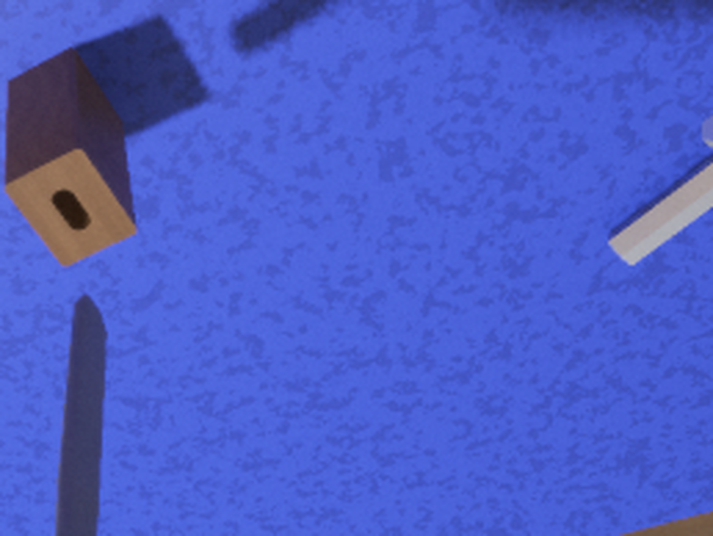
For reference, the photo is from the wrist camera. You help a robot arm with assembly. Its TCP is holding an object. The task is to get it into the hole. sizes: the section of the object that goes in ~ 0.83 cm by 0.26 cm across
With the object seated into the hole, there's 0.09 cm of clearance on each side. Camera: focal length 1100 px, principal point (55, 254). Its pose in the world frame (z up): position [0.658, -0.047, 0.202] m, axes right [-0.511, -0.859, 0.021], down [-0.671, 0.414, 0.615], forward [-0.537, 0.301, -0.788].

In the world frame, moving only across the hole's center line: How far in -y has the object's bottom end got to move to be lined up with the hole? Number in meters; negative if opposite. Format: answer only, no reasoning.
-0.0029
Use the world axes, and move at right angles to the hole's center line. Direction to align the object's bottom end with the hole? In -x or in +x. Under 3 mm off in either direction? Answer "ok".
ok
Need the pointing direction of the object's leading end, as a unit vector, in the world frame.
[-0.13, -0.03, -0.99]
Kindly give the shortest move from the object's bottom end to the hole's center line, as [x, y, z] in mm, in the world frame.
[-0.4, 2.9, 0.0]
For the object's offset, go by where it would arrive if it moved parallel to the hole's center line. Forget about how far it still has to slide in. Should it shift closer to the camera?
No
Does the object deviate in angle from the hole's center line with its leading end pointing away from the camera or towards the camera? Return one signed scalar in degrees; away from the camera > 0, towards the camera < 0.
+6
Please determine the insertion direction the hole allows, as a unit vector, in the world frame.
[0.00, 0.00, -1.00]
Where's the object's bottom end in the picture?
(91, 305)
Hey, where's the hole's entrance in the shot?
(71, 210)
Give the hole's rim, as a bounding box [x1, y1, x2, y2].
[51, 189, 90, 230]
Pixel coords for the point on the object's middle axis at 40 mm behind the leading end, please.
(79, 481)
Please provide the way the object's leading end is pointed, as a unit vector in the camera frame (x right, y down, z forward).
[0.07, -0.53, 0.84]
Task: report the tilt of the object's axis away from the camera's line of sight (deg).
35°
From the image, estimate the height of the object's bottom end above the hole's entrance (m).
0.0290 m
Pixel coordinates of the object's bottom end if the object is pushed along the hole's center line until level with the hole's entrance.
(84, 202)
